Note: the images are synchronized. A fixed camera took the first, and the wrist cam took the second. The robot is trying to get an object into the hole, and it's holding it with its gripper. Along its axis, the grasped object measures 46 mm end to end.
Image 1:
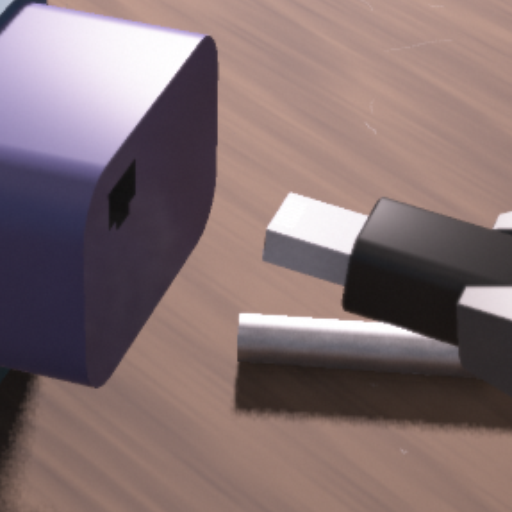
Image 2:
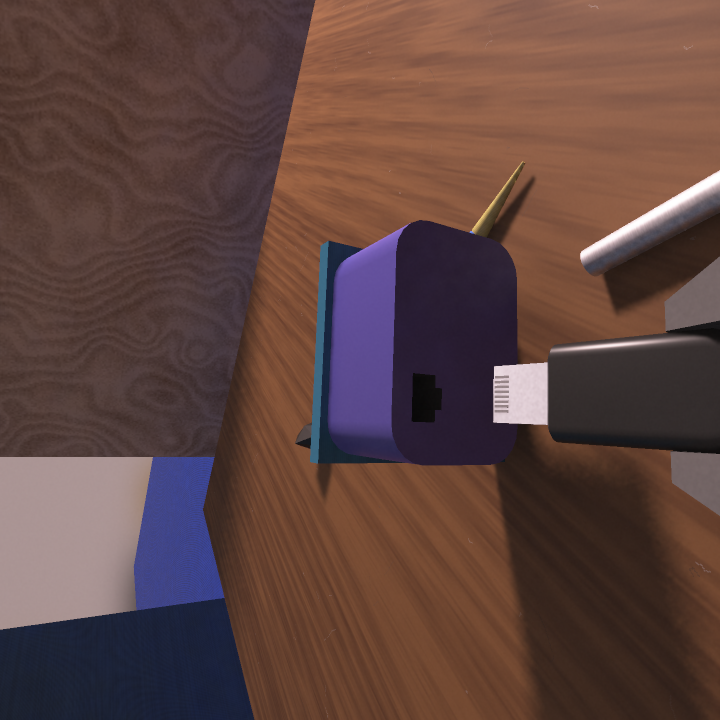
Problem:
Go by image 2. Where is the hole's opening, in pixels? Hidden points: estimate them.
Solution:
[423, 398]
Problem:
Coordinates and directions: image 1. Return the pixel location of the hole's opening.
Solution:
[122, 194]
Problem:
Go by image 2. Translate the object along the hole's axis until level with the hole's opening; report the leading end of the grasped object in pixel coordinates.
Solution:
[423, 398]
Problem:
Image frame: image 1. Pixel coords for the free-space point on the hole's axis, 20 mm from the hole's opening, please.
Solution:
[233, 217]
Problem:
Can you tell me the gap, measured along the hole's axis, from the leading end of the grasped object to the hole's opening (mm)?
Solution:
27.4
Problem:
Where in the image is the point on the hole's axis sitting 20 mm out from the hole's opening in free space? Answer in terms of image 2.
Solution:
[478, 395]
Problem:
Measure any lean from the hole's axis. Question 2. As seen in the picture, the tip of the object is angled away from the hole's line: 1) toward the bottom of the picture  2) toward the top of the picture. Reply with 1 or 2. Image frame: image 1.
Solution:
2
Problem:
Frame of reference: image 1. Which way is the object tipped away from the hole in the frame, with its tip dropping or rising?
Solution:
rising
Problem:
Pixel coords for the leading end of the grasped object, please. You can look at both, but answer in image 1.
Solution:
[275, 226]
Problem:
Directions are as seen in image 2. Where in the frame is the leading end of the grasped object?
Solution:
[503, 395]
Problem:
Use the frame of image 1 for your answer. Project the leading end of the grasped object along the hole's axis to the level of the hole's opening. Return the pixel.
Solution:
[122, 194]
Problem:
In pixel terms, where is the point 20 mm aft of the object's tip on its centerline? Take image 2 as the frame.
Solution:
[594, 394]
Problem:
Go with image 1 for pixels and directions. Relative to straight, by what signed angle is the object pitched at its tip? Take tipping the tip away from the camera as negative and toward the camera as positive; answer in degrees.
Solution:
+3°
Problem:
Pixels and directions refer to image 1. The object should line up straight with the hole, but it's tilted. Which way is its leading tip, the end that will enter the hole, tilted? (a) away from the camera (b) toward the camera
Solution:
b
